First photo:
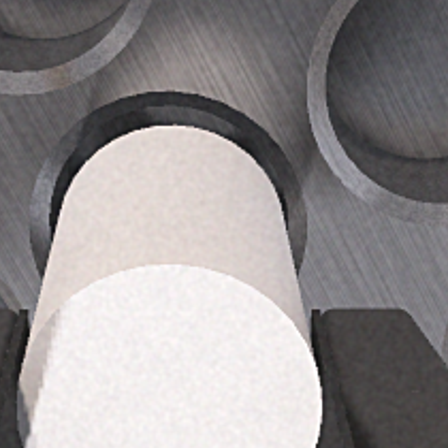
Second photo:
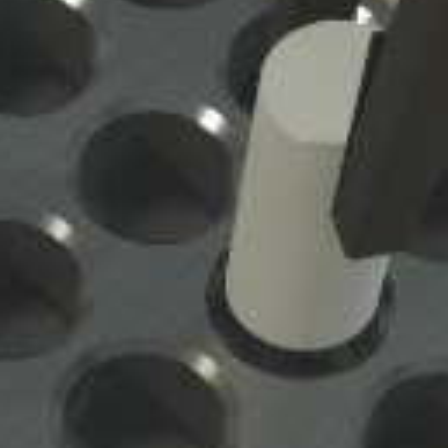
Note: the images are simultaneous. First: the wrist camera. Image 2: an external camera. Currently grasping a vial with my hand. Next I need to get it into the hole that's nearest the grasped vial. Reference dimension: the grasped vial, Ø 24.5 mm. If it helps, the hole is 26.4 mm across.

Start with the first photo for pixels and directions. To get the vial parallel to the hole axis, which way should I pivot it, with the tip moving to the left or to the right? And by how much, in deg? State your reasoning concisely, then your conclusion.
Tip at (171, 235)
30 mm back along its center line: (170, 327)
If it were straight, that would be at (156, 328)
The difference has a component of 13.1 px to the right
At about 10.97 px/mm, that's 13.1 / 10.97 = 1.2 mm
Its rear end leans asin(1.2 / 30) = 2° that way, so its tip points to the left
So: 2 deg right
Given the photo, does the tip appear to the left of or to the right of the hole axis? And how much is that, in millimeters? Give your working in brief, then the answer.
Tip at (171, 235), hole at (167, 229)
Gap along the axis ≈ 2.0 mm
Pushed straight in, it lands at (172, 229)
Its miss has a component of 4.6 px to the right
Scale that way ≈ 9.16 px/mm
Offset = 4.6 / 9.16 = 0.5 mm
So: 0.5 mm right
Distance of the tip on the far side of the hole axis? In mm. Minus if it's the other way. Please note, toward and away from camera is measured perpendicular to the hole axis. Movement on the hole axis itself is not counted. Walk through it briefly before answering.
The first photo: tip at (171, 235), hole at (167, 229)
The second photo: tip at (300, 290), hole at (300, 299)
Let g be the gap along the axis, d the offset away from the first photo's camera, and s the offset to the right in the first photo
s ≈ 0.5 mm
In the first photo it looks 0.5 mm out along the axis: 0.28 g + 0.96 d = 0.5
In the second photo it looks 1.5 mm out along the axis: 0.56 g + 0.27 d + 0.78 s = 1.5
Solving: g = 2.0 mm, d = -0.1 mm
So: -0.1
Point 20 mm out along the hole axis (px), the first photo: (158, 287)
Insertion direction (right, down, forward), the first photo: [0.04, -0.38, 0.92]
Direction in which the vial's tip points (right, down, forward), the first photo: [0.00, -0.38, 0.93]
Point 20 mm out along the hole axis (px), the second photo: (318, 228)
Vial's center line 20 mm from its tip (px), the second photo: (317, 213)
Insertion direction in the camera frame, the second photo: [0.01, 0.39, 0.92]
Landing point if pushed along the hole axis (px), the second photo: (299, 297)
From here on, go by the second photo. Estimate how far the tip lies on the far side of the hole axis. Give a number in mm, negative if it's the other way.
+0.5
